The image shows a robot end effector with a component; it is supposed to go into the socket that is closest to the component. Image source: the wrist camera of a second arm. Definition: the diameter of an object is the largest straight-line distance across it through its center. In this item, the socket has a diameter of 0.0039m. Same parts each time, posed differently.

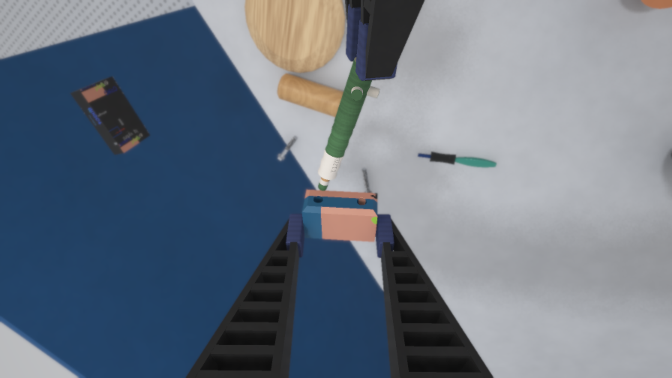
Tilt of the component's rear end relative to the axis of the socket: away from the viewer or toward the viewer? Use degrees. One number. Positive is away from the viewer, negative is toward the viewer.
2

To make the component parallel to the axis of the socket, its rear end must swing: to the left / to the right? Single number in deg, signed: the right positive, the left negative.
-17

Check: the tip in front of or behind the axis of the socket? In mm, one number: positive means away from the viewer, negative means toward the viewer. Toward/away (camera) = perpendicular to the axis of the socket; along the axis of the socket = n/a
0.8

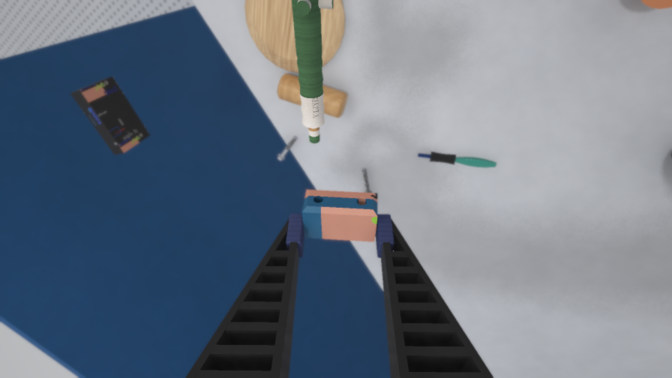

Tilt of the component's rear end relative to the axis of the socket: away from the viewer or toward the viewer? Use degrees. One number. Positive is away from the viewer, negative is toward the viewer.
0

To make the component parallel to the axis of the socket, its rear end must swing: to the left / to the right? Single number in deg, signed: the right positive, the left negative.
0

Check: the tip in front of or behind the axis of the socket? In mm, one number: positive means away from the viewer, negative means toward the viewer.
0.0
